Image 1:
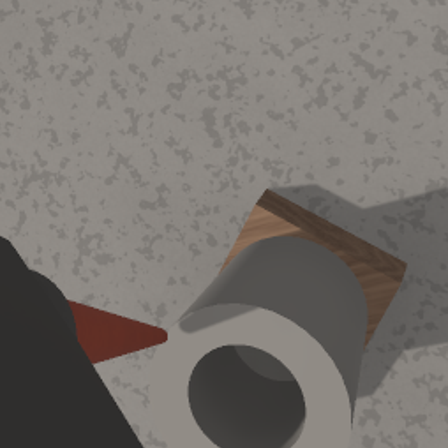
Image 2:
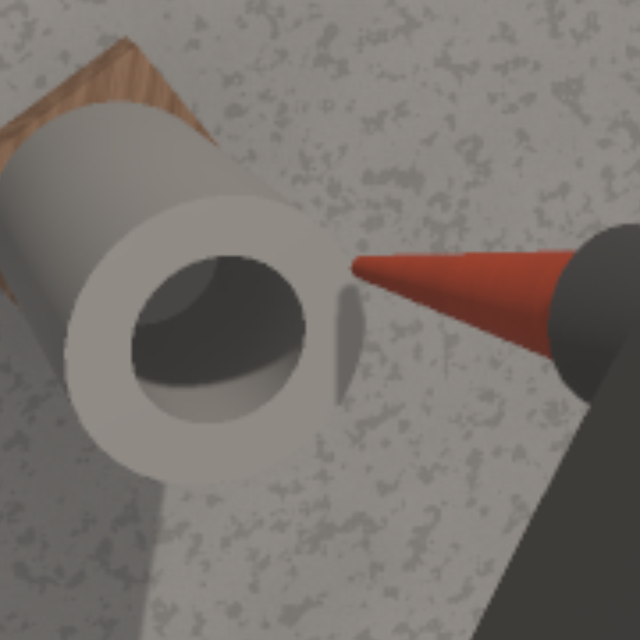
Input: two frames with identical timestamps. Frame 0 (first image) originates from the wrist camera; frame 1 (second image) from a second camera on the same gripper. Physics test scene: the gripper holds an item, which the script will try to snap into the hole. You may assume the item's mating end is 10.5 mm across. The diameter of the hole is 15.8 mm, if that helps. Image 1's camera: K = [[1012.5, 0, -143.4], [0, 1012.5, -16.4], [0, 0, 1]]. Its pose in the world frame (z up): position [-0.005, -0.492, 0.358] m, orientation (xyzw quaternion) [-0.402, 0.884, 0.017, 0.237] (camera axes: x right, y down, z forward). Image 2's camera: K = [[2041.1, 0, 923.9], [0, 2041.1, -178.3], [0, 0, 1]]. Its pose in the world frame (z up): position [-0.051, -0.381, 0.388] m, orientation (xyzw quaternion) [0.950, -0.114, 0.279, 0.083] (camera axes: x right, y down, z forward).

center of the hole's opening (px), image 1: [245, 401]
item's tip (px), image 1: [160, 335]
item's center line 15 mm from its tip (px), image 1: [117, 335]
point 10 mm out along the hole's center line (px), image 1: [234, 423]
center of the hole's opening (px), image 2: [219, 339]
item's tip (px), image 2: [360, 267]
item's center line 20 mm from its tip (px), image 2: [476, 288]
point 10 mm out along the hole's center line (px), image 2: [242, 365]
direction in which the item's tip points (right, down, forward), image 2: [-0.71, 0.06, 0.70]
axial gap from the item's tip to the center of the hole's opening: 2.9 mm
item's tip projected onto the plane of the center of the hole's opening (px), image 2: [352, 260]
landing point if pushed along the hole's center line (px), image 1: [165, 331]
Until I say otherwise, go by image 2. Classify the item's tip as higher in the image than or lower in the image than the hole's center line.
higher
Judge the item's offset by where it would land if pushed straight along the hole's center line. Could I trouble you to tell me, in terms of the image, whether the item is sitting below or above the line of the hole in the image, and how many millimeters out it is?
Above, 6.0 mm
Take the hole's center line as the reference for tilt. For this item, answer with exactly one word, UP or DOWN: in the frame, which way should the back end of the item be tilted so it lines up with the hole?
DOWN
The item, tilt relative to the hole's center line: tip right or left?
left
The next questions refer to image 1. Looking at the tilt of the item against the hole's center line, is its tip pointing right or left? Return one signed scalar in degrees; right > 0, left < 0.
10
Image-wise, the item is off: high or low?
High
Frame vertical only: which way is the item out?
Toward the top
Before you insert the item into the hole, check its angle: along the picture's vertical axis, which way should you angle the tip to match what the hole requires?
Up
